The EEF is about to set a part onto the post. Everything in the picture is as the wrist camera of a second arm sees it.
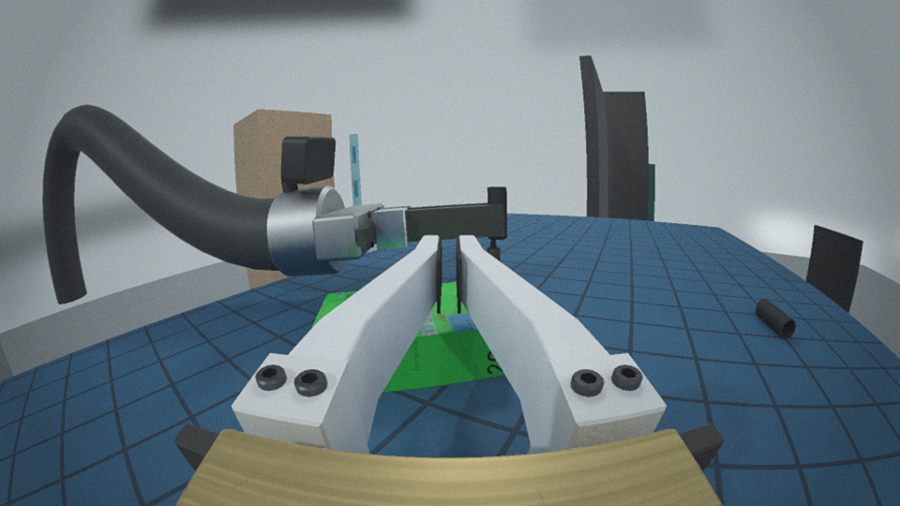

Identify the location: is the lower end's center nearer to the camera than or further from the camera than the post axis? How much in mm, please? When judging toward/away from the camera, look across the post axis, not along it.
Unclear from this view: somewhere between 7.0 mm nearer and 12.0 mm further. I'd look again from closer, or from another side.

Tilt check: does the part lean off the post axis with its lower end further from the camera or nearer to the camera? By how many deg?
Further, 2°
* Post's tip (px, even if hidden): (493, 238)
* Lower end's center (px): (497, 238)
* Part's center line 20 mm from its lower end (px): (497, 213)
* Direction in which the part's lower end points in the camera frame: [0.03, 0.96, 0.27]
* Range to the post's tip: 26.4 cm

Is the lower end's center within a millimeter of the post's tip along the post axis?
Yes
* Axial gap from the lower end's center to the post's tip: 0.4 mm
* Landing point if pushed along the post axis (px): (497, 238)
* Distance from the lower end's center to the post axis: 3.5 mm
